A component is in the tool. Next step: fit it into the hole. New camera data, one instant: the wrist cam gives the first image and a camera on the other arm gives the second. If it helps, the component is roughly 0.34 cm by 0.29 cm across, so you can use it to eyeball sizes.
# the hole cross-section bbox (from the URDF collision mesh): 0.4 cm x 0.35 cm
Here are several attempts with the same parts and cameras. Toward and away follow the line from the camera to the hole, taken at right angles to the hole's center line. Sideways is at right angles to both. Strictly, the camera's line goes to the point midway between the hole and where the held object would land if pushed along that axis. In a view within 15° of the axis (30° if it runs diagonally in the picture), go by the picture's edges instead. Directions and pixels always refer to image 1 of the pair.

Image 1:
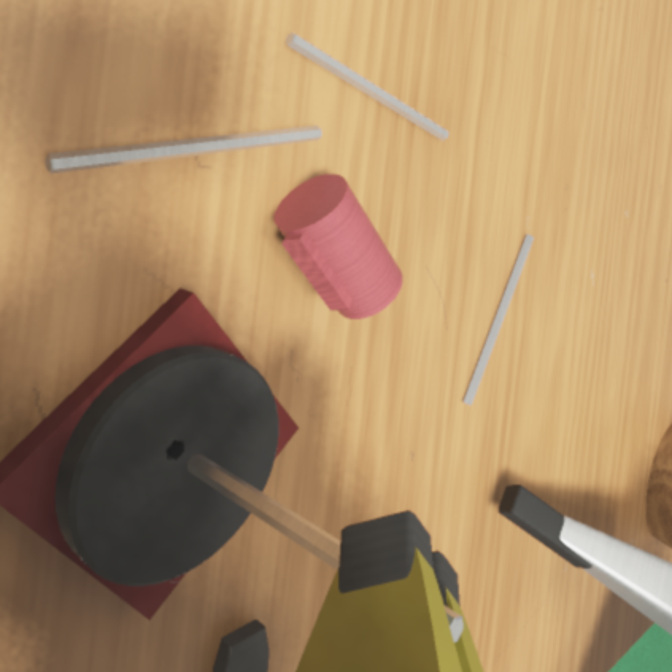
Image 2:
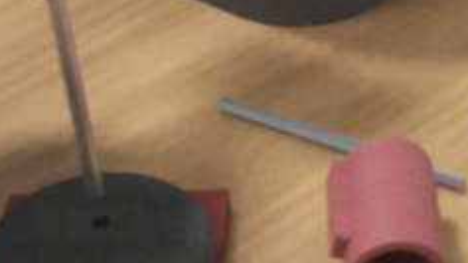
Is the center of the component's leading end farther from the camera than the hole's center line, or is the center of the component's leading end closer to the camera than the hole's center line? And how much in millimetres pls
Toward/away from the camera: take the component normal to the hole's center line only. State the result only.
0.0 mm
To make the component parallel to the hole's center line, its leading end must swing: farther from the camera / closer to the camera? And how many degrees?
0 degrees
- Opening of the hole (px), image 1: [175, 450]
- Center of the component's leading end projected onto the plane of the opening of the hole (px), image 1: [175, 450]

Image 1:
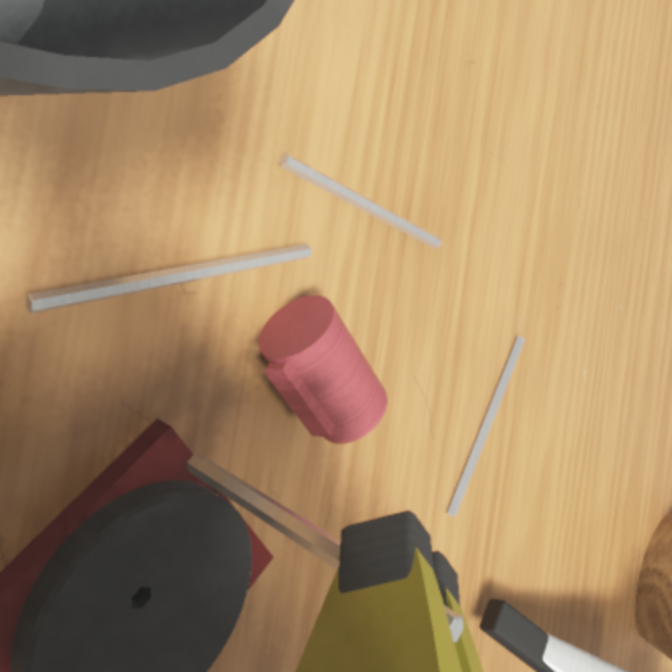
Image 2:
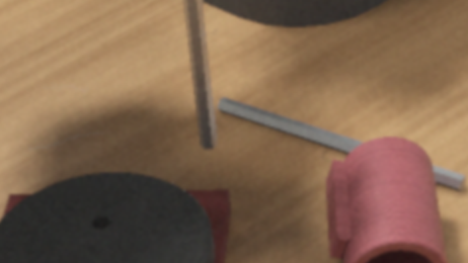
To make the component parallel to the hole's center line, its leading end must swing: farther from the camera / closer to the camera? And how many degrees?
Farther, 1 degree
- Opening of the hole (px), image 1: [141, 597]
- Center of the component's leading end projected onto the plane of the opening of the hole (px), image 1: [179, 453]

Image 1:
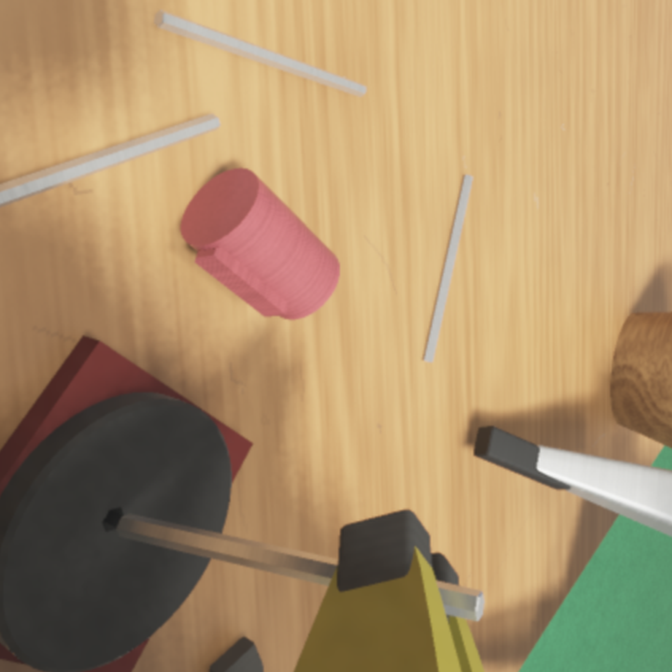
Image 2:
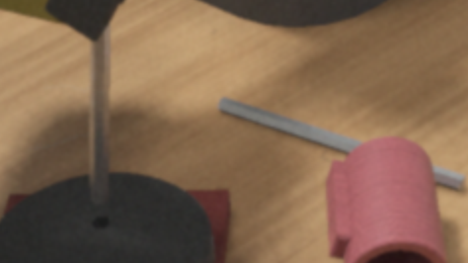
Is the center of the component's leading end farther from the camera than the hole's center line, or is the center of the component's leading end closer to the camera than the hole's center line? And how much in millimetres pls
Closer, 1.3 mm
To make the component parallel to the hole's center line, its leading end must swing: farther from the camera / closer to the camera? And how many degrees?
Farther, 6 degrees
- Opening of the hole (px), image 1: [113, 519]
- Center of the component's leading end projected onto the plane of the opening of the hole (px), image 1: [108, 516]

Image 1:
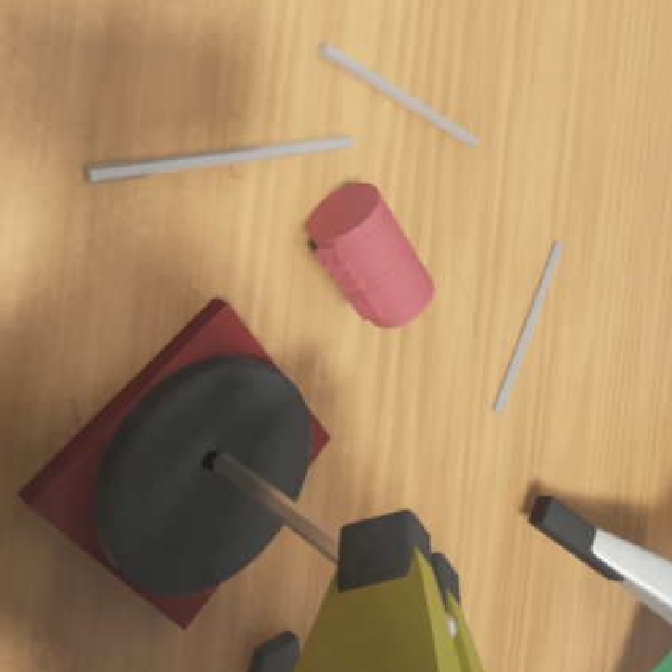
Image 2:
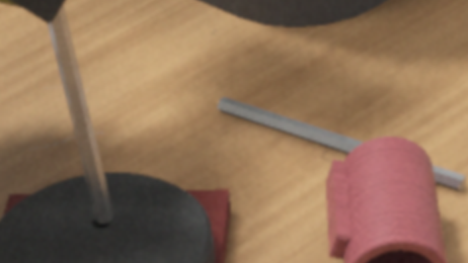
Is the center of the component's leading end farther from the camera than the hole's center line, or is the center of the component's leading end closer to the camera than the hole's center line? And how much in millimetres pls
Farther, 0.9 mm
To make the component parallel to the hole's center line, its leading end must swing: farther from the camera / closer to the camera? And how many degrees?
Closer, 4 degrees
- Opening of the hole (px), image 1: [210, 460]
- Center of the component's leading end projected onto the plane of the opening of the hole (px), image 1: [216, 458]

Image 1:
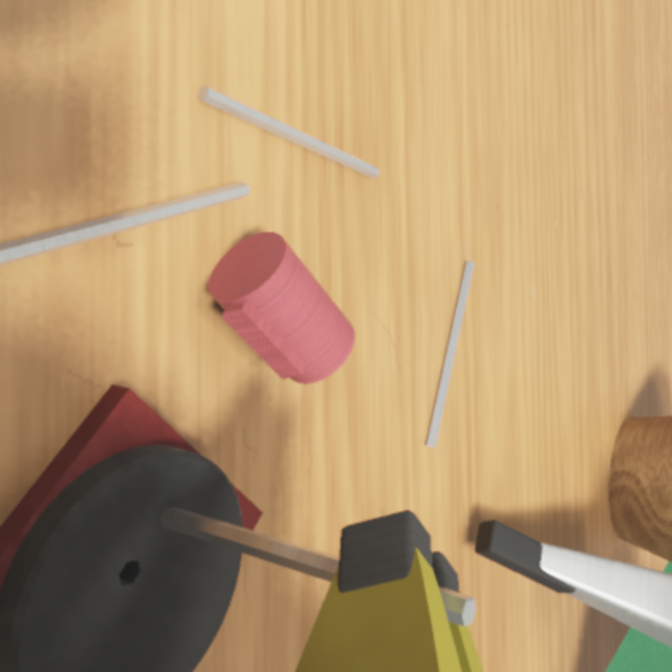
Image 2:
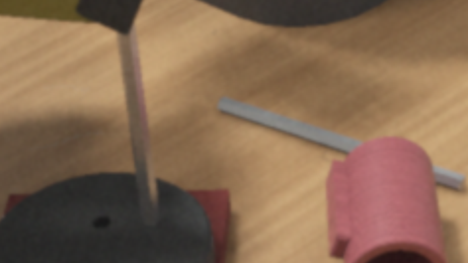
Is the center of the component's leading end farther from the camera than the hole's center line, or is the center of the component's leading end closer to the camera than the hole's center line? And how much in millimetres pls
Farther, 1.7 mm
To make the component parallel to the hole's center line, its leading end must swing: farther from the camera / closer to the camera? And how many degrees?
Closer, 1 degree
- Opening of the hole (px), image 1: [129, 572]
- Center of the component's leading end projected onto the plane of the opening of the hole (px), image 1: [167, 516]
